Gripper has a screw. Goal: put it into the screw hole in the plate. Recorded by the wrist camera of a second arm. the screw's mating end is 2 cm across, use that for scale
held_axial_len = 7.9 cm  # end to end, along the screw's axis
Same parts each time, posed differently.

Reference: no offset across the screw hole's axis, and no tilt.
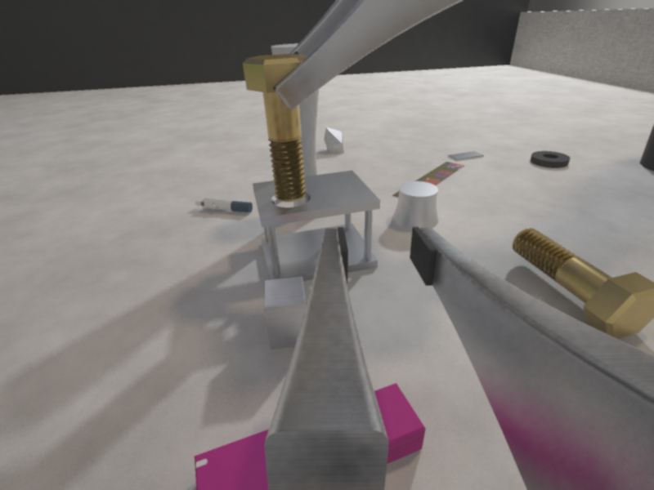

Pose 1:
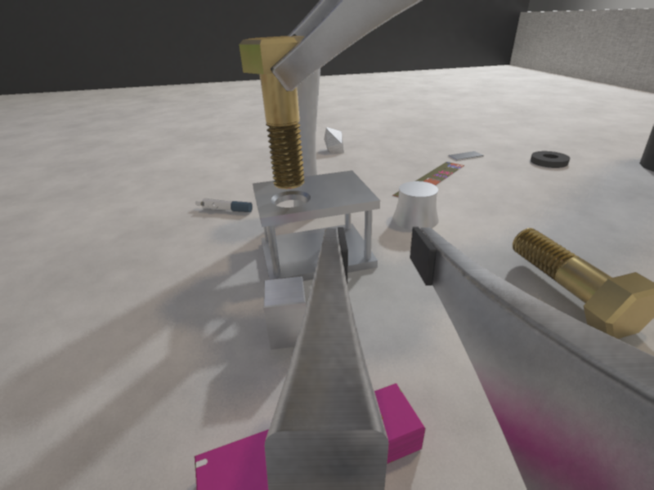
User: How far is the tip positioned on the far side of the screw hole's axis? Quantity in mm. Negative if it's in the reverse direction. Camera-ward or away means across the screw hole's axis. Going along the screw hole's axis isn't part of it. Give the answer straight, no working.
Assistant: 0
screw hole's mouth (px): [290, 198]
